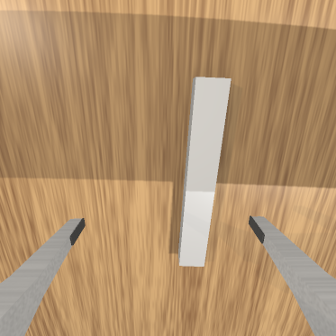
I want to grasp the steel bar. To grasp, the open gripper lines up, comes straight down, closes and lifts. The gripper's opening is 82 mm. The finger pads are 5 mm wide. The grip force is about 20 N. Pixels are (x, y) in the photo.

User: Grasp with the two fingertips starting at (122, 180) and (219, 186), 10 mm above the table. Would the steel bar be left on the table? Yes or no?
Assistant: No
